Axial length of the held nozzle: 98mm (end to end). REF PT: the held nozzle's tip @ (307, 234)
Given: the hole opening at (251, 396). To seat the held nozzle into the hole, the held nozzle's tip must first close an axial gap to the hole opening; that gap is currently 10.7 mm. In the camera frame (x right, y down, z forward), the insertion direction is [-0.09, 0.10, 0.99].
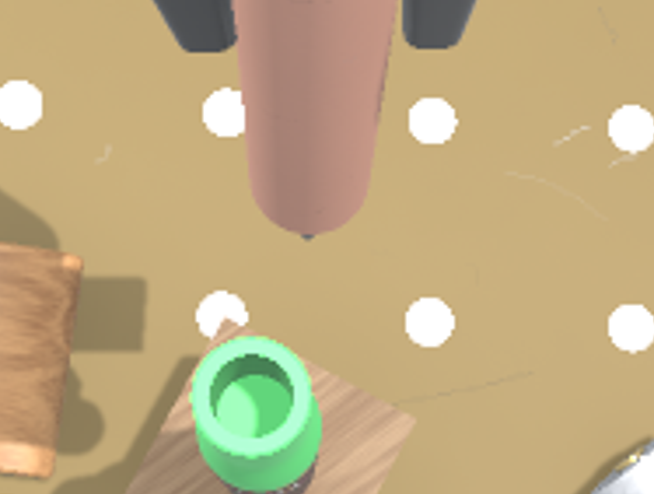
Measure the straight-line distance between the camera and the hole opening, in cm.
19.5 cm
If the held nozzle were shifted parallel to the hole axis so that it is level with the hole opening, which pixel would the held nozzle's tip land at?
(306, 252)
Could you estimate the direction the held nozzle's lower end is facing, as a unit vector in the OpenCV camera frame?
[-0.09, 0.16, 0.98]
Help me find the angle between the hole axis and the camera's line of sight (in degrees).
6.5 degrees
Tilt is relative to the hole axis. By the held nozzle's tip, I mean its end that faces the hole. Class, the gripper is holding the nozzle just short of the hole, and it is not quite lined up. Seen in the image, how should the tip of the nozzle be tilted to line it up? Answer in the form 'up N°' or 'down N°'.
up 3.4°
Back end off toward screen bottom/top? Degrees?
Toward screen top, 3.4°
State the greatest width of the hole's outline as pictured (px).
85 px
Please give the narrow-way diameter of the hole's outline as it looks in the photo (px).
84 px
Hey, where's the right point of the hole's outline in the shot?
(294, 396)
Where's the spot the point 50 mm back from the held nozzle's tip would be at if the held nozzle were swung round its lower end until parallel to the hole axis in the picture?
(313, 113)
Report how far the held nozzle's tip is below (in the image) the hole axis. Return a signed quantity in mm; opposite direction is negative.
-19
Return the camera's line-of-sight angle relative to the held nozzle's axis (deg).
15.7 degrees
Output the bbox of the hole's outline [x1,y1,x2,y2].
[209, 354, 293, 438]
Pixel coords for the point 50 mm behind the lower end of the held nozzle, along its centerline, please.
(312, 81)
